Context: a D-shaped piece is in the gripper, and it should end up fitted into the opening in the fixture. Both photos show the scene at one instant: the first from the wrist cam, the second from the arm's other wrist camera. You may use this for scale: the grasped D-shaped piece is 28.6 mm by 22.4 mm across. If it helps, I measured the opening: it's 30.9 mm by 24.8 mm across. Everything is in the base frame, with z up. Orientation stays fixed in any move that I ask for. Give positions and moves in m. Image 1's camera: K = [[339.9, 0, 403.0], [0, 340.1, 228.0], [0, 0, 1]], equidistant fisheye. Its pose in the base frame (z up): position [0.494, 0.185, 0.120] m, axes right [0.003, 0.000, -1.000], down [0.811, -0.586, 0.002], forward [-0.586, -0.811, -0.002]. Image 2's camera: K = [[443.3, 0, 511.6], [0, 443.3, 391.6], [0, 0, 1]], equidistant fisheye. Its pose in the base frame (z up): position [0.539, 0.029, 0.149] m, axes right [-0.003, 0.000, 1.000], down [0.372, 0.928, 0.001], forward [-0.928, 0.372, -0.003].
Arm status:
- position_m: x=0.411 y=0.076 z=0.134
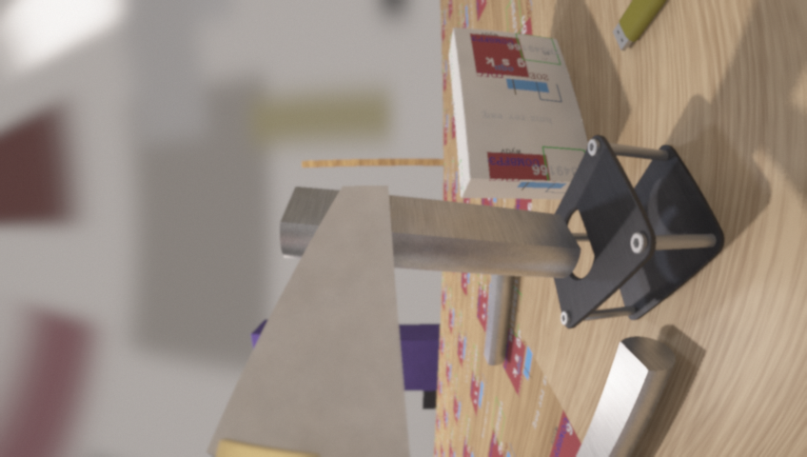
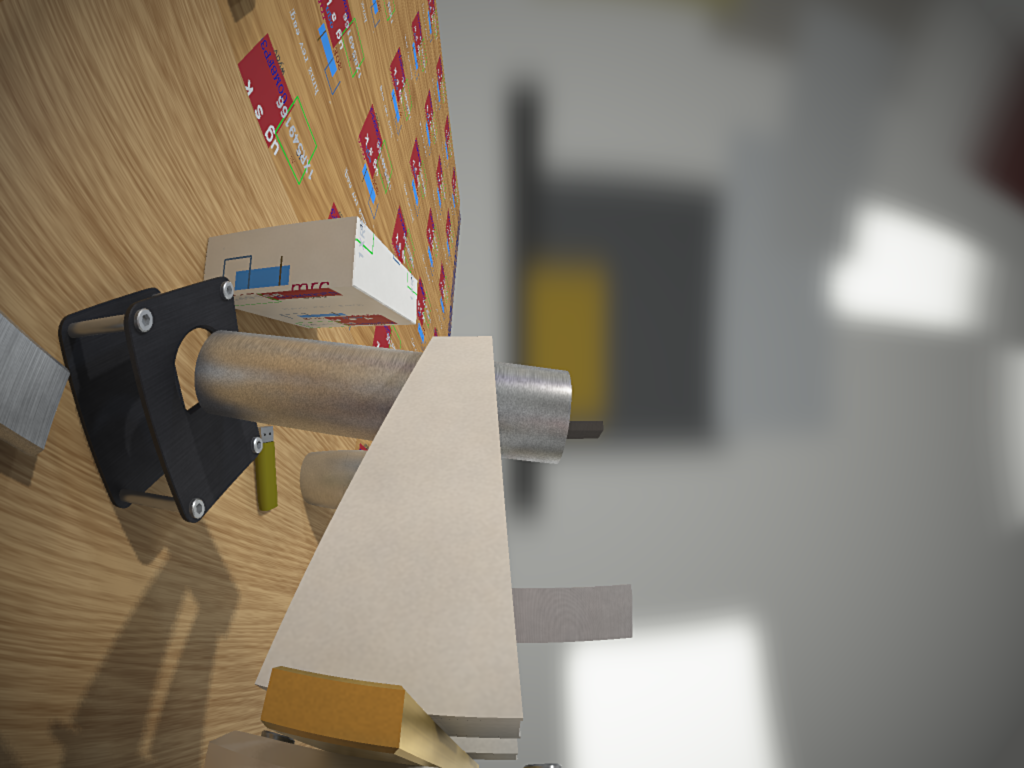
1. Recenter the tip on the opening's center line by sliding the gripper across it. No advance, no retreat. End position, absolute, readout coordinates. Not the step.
x=0.410 y=0.076 z=0.134
